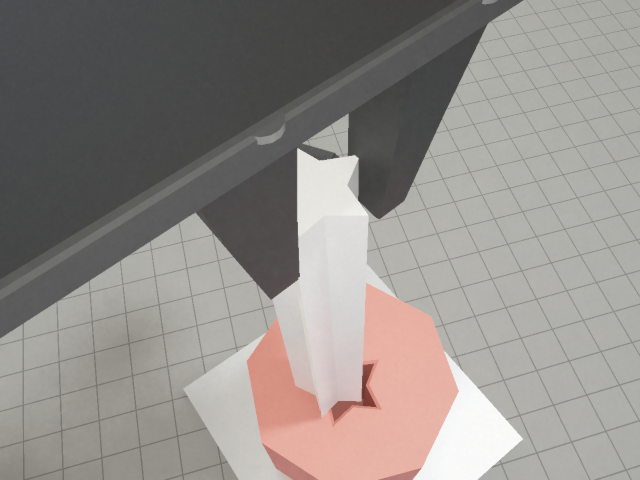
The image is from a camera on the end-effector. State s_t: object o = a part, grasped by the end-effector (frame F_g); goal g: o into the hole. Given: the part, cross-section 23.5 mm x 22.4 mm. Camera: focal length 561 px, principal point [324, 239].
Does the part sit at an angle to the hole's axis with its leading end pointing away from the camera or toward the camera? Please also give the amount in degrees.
toward, 2 deg

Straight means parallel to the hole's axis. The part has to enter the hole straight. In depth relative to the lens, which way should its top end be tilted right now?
Toward the lens

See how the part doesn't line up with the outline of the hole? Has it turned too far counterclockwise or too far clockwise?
counterclockwise

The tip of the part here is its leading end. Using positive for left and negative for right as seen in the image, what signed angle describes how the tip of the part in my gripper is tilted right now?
-2°

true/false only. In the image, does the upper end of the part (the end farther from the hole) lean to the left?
true
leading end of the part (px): [330, 383]
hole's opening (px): [345, 384]
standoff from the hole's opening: 0.7 mm
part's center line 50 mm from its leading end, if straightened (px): [329, 329]
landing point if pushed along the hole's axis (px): [330, 383]
